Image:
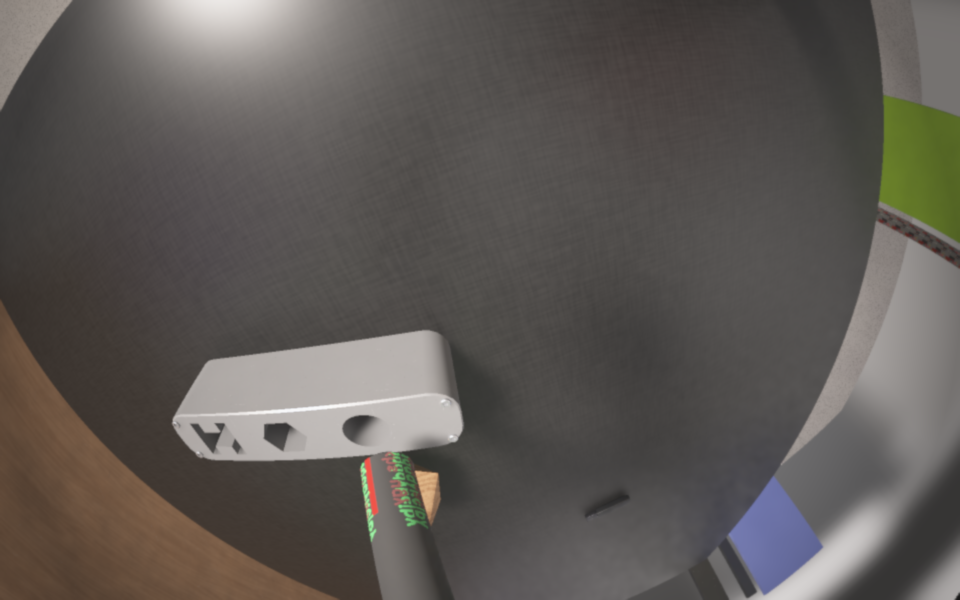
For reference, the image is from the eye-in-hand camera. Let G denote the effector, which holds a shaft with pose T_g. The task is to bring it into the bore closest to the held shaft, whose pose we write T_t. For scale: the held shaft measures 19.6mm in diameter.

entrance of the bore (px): [366, 431]
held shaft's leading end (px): [386, 464]
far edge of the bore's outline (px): [366, 446]
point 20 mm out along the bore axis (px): [364, 471]
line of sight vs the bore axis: 50 degrees
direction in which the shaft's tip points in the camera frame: [-0.32, -0.41, 0.86]
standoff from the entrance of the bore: 1.9 cm
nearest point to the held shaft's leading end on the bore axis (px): [364, 469]
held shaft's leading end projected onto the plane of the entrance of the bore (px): [387, 426]
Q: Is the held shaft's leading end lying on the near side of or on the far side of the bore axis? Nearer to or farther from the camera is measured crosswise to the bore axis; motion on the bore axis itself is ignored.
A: near side
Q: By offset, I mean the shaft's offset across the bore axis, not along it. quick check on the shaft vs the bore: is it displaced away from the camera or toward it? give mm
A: toward the camera, 4 mm
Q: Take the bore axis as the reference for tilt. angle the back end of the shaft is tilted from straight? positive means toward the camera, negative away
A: +4°
